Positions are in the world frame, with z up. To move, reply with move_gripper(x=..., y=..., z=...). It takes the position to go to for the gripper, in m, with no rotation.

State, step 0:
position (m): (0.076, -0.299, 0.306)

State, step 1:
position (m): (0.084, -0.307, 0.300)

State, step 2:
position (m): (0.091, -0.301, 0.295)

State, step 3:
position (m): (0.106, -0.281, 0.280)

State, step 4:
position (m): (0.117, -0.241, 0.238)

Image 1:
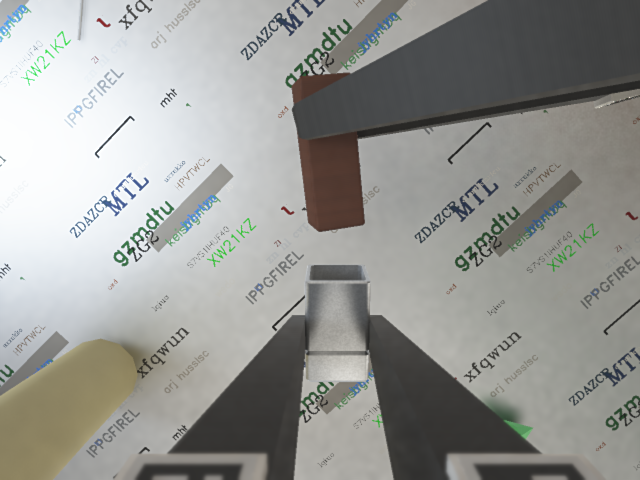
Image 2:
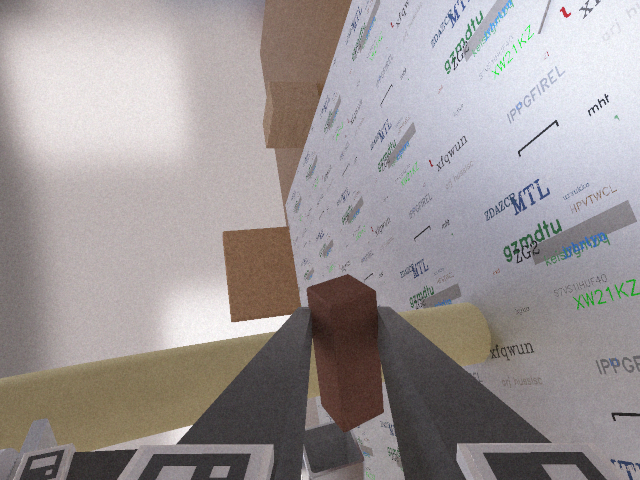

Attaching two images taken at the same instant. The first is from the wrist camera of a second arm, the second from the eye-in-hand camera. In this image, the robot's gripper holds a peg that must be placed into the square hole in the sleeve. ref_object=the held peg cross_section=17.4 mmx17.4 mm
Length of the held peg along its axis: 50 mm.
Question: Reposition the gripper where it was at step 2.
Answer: move_gripper(x=0.091, y=-0.301, z=0.295)
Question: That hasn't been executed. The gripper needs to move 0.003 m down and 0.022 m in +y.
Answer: move_gripper(x=0.117, y=-0.219, z=0.235)
